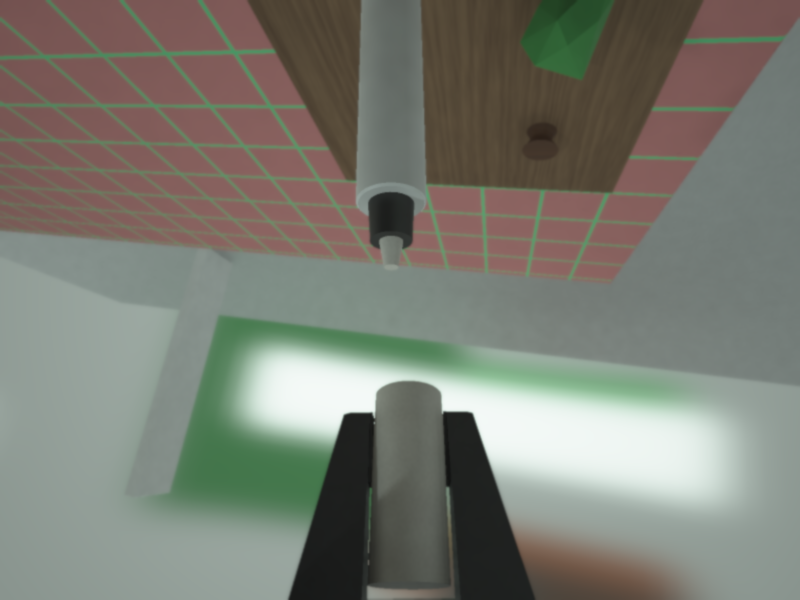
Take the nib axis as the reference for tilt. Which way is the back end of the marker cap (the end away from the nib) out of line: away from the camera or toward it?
Toward it
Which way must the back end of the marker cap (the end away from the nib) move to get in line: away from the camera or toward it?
Away from the camera
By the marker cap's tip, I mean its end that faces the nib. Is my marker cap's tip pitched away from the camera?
Yes.
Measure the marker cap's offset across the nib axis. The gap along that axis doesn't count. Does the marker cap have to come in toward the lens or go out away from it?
in
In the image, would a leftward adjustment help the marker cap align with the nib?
Yes
